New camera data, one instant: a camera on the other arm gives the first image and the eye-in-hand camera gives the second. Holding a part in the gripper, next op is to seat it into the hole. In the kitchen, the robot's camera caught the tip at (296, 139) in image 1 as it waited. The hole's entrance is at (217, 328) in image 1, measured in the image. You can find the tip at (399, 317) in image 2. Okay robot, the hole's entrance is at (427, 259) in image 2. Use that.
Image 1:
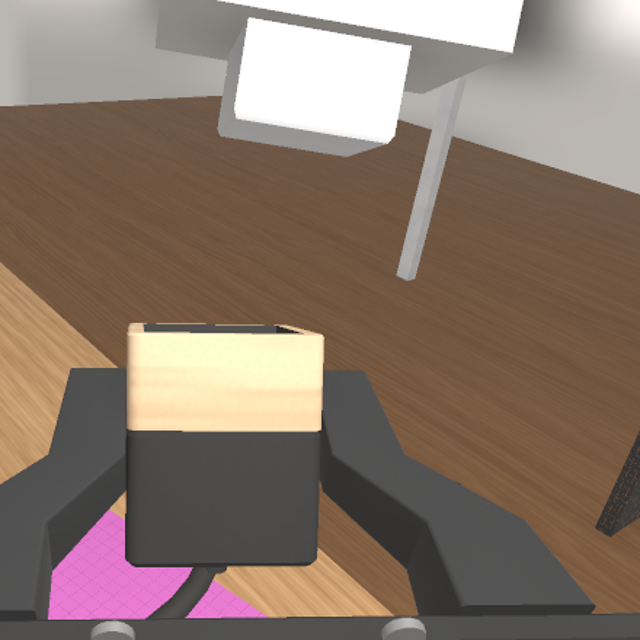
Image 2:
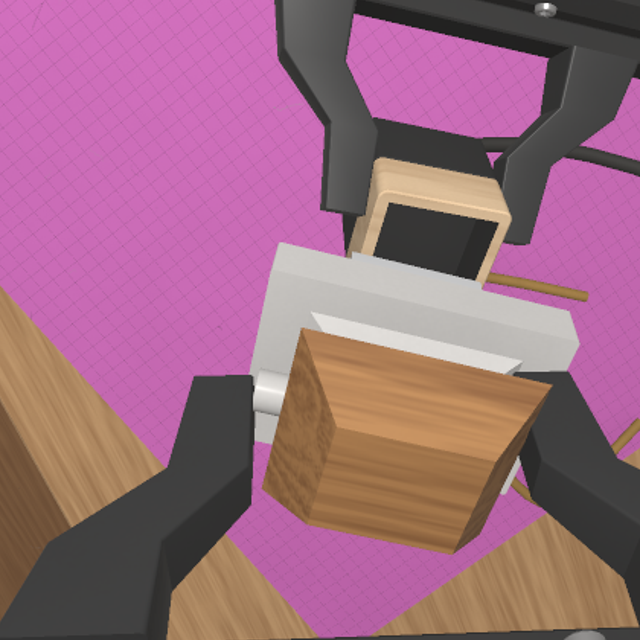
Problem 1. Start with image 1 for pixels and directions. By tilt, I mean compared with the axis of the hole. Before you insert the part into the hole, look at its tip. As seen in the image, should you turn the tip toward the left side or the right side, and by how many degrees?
The right side, 8 degrees

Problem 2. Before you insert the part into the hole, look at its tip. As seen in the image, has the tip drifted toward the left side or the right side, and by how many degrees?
The left side, 8 degrees

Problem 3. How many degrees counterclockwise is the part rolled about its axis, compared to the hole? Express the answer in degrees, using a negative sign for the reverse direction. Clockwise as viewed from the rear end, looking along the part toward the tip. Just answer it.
0

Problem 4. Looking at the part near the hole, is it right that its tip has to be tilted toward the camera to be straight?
Yes

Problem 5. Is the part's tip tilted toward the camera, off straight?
No.

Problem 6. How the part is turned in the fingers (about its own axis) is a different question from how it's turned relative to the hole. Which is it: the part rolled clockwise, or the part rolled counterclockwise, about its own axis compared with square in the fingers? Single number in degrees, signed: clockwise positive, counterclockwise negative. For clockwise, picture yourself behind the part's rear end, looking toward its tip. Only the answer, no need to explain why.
12

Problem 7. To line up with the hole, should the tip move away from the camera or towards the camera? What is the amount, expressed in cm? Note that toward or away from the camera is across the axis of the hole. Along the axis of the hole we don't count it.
away, 0.4 cm

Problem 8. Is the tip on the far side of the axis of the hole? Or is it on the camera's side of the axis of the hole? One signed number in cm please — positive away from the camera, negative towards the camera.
-0.4
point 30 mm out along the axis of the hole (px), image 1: (220, 158)
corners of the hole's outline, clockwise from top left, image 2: (389, 202), (499, 222), (462, 311), (360, 294)
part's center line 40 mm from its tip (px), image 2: (398, 454)
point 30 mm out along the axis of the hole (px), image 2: (446, 341)
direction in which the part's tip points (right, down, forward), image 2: [0.05, -0.56, 0.83]
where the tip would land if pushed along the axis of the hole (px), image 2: (385, 229)
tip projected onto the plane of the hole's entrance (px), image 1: (291, 331)

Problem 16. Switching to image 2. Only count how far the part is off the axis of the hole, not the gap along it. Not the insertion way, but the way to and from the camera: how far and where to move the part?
11 mm farther from the camera

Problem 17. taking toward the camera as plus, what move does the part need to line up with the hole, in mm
-11 mm
